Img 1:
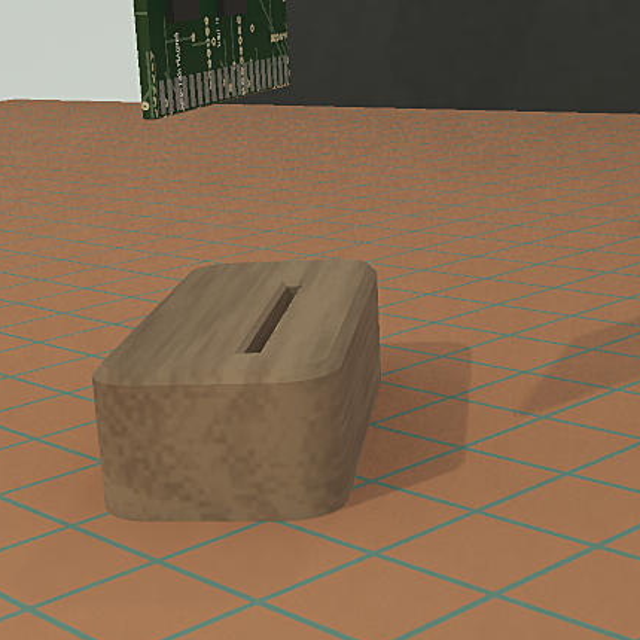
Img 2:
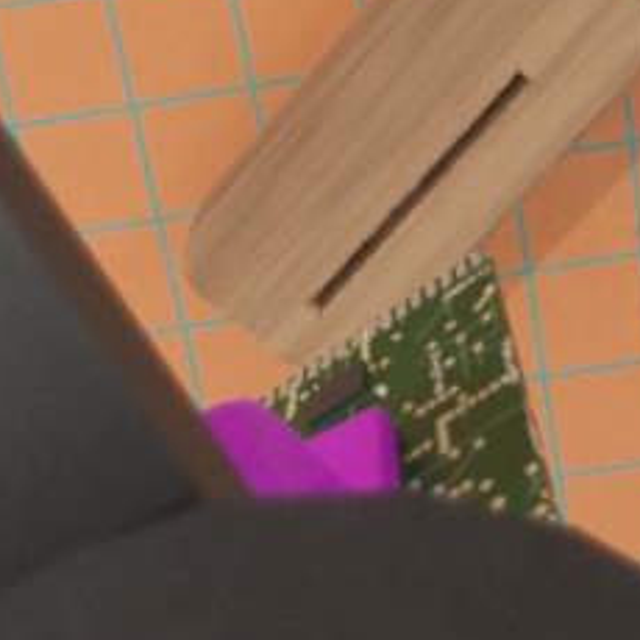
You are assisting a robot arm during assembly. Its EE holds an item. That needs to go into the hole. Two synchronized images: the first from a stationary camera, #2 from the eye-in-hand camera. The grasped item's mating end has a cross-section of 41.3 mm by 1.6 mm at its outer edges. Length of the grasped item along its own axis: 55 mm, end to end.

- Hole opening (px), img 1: [273, 313]
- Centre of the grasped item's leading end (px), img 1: [223, 100]
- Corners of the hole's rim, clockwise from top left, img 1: [286, 281], [300, 281], [257, 351], [240, 351]
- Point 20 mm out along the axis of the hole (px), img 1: [264, 165]
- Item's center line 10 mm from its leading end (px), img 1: [217, 15]
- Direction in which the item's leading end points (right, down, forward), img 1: [0.07, 0.95, 0.30]
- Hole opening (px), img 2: [418, 195]
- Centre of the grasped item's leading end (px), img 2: [336, 353]
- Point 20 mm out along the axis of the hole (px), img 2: [426, 250]
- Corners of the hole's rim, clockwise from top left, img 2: [520, 71], [532, 82], [322, 312], [310, 303]
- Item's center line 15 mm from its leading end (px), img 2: [334, 418]
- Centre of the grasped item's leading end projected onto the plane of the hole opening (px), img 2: [339, 256]
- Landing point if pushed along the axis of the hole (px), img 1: [240, 337]
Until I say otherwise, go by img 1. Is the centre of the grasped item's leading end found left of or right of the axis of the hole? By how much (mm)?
Left, 4.6 mm
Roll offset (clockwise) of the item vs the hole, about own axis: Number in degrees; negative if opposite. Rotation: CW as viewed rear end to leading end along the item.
13.2
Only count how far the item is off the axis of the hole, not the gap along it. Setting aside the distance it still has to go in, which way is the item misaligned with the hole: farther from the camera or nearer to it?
Nearer
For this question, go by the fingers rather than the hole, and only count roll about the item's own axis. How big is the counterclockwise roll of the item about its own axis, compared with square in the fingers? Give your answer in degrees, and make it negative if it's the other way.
6.3
